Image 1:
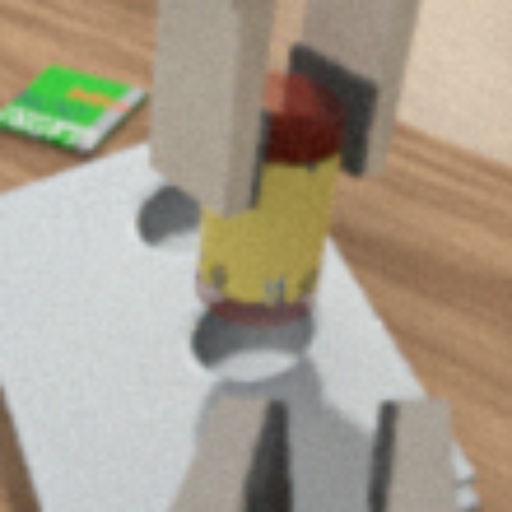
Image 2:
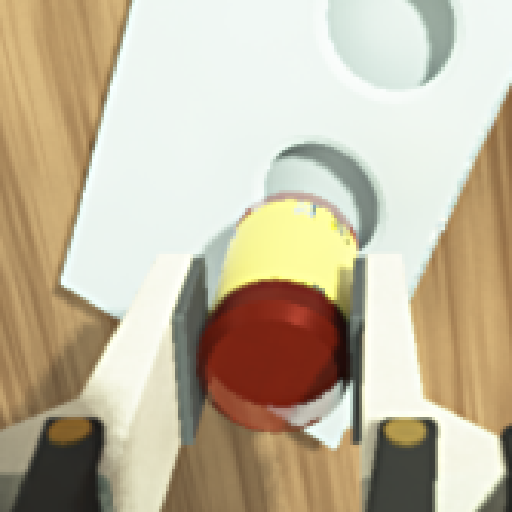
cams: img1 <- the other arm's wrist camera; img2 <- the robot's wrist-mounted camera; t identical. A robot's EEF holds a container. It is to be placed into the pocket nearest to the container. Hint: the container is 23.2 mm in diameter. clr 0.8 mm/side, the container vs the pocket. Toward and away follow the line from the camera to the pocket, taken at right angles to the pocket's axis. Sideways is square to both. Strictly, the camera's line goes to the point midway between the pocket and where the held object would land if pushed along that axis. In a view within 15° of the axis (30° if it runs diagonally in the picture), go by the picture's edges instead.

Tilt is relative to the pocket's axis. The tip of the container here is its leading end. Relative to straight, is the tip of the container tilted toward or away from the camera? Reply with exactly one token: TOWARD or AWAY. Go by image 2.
AWAY

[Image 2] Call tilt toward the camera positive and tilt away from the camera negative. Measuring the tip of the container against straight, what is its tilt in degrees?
-15°

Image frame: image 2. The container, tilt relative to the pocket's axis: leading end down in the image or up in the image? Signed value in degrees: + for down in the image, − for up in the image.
-16

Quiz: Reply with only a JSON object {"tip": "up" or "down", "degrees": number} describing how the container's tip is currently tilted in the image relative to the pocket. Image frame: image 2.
{"tip": "up", "degrees": 16}

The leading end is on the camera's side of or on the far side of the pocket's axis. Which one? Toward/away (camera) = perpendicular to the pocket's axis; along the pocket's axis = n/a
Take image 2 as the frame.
far side

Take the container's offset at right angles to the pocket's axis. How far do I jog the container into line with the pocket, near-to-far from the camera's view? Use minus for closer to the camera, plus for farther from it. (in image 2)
-2 mm
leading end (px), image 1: (254, 300)
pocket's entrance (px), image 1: (251, 330)
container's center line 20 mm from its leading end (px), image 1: (267, 206)
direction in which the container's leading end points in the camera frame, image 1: [-0.19, 0.88, 0.43]
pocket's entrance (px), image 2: (318, 204)
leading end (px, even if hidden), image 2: (295, 243)
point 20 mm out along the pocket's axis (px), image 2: (270, 248)
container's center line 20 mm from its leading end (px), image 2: (285, 298)
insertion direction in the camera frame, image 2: [0.36, -0.32, 0.87]
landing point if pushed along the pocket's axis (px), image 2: (319, 220)
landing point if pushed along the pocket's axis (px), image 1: (264, 338)

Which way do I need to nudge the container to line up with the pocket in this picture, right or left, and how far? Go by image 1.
Left, 2 mm

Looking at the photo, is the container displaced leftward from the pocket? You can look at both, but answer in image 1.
No
